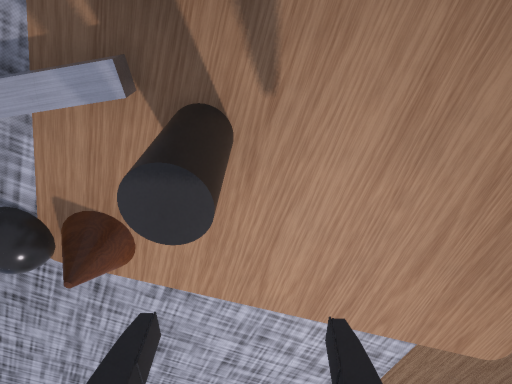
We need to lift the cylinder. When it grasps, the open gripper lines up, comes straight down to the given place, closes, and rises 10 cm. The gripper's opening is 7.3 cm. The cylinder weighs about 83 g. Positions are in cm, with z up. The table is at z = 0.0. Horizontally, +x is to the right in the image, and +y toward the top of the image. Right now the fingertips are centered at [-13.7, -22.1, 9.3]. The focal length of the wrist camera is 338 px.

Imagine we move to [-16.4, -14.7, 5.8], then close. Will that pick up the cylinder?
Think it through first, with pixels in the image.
Open fingertips: [93, 133] and [267, 135]
Their height above the table: 5.8 cm
Way in: clear.
The fingers overlap it by 2.1 cm from their tips.
They meet a corner or a slope.
That's too steep for friction to hold.
Answer: No

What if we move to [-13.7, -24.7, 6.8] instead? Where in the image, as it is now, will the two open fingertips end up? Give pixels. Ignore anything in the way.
[179, 317] and [314, 321]

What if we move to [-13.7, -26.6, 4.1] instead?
[192, 302] and [307, 305]
